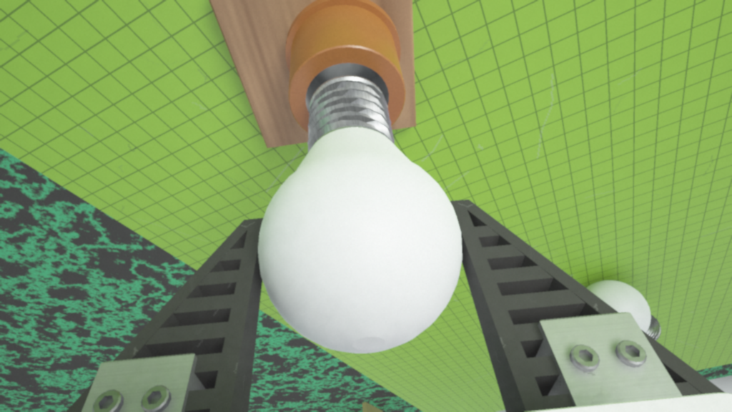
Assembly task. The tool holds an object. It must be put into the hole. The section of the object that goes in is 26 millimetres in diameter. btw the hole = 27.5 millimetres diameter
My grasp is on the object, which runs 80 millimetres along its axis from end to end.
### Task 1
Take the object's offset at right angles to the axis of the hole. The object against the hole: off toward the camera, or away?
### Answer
away
